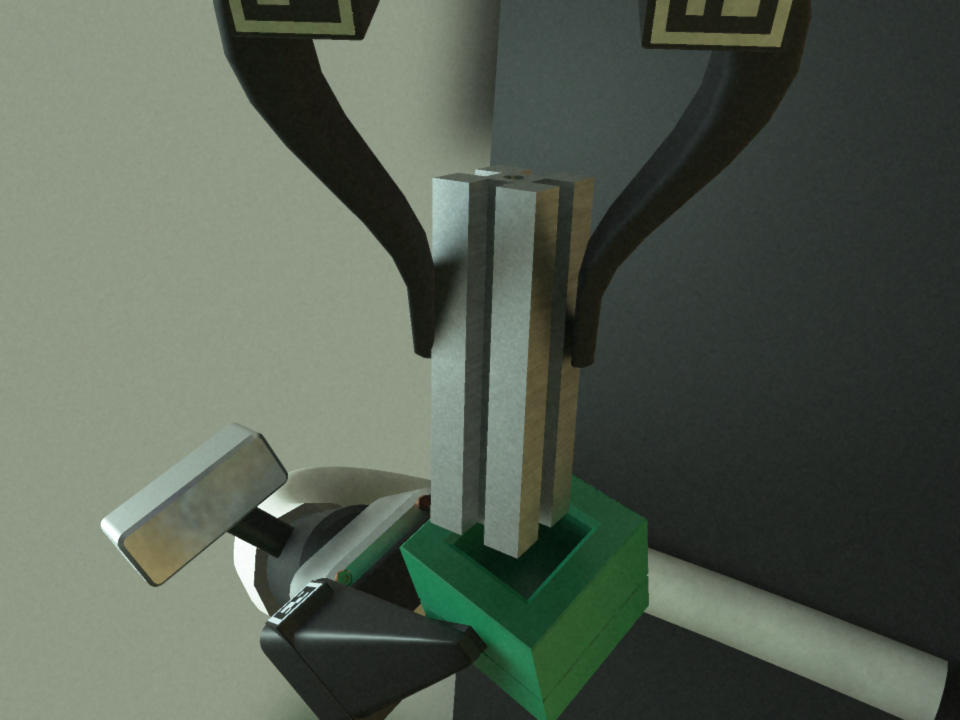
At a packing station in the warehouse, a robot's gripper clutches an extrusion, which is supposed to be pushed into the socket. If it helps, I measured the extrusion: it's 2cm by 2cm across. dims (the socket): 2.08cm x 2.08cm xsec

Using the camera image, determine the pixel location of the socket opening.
[521, 532]
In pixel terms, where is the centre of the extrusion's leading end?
[500, 516]
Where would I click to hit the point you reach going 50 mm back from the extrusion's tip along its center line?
[511, 274]
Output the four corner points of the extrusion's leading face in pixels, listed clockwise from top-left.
[430, 522], [486, 480], [568, 510], [517, 558]
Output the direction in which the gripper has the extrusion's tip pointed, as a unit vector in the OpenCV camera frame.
[-0.03, 0.93, 0.36]
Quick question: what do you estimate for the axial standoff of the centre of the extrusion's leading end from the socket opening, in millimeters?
9.0 mm
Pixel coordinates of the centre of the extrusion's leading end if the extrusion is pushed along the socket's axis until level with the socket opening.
[506, 541]
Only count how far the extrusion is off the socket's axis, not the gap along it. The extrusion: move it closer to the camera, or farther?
Farther
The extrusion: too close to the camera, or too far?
Too close
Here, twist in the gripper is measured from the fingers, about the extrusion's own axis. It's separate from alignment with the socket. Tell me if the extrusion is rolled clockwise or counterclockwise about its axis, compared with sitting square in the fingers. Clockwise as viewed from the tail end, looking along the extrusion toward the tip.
Clockwise
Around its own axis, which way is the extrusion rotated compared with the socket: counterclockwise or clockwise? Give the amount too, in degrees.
Counterclockwise, 11°
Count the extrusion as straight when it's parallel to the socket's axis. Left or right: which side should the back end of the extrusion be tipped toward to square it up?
Left
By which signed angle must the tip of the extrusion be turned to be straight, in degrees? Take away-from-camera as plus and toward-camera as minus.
+21°
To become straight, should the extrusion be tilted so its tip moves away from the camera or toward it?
It should be tilted so its tip moves away from the camera.
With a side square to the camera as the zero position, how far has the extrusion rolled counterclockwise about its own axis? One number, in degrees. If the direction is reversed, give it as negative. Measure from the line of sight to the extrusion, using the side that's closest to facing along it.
-31
